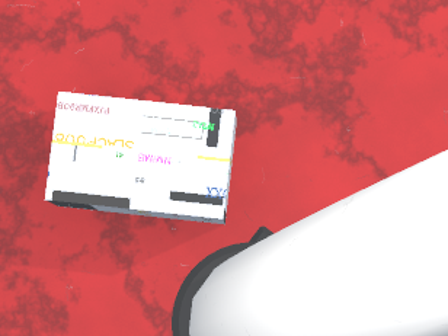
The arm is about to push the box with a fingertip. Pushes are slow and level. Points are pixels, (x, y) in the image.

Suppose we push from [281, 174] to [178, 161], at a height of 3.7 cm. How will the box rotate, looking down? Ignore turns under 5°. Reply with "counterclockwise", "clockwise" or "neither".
neither
